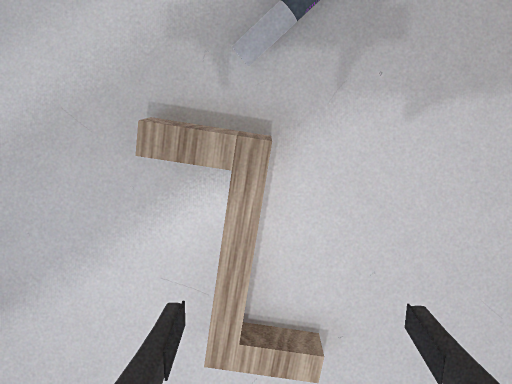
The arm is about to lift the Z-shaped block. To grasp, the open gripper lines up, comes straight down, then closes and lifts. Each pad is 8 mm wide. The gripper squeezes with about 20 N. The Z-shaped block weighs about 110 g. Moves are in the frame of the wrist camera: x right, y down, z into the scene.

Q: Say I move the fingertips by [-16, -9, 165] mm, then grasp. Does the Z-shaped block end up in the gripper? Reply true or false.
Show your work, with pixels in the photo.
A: Open fingertips: [203, 229] and [294, 230]
Their height above the table: 14 mm
Way in: clear.
The fingers overlap it by 15 mm from their tips.
Width at the pads: 23 mm
Once gripped, the pads press on it about 10° from head-on.
Weight: about 110 g
Center of mass: [236, 253], 18 mm horizontally from the middle of where it's gripped
The pads can hold that.
Answer: true

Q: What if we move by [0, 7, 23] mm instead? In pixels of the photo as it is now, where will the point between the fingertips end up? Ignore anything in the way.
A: [289, 314]

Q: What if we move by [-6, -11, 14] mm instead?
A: [271, 265]
